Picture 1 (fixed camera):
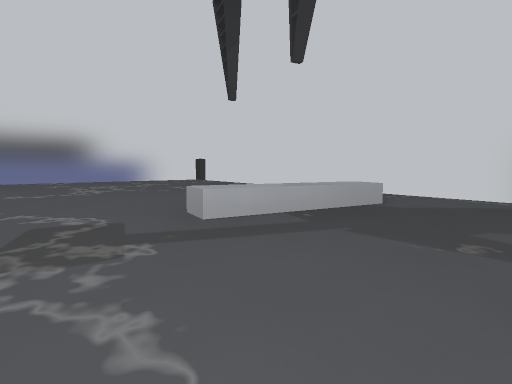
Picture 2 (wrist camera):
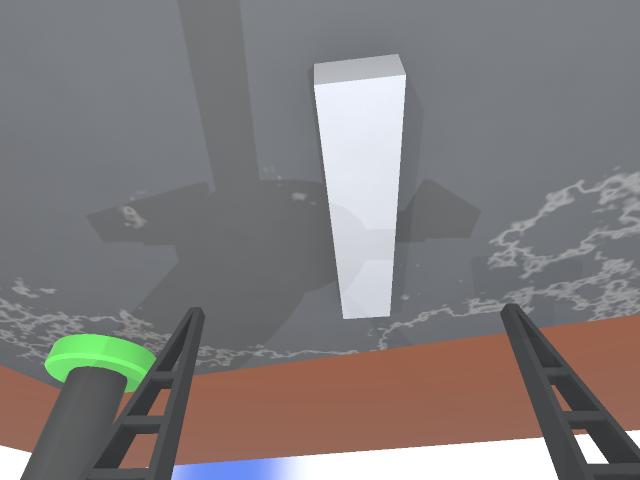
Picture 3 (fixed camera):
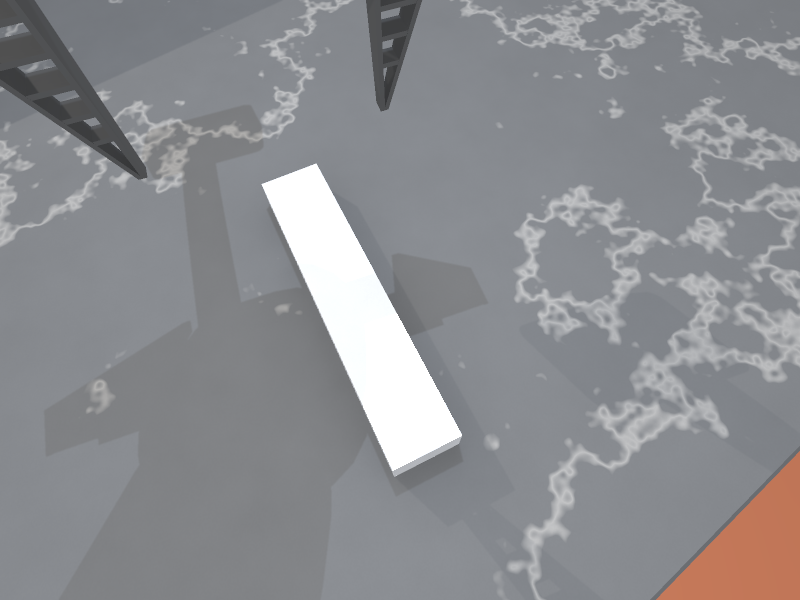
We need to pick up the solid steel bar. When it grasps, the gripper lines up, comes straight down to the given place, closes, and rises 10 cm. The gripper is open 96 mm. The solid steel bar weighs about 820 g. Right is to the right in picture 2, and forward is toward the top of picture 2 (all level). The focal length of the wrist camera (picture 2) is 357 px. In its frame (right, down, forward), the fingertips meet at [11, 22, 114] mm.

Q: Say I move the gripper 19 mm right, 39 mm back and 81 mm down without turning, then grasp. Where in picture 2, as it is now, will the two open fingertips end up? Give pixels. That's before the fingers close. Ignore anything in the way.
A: [285, 219] and [459, 217]

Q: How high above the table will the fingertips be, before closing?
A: 6 mm

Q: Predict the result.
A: It's held firmly, and lifts cleanly.

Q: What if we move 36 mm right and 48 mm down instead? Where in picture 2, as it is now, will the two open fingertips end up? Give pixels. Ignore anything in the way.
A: [316, 208] and [551, 205]
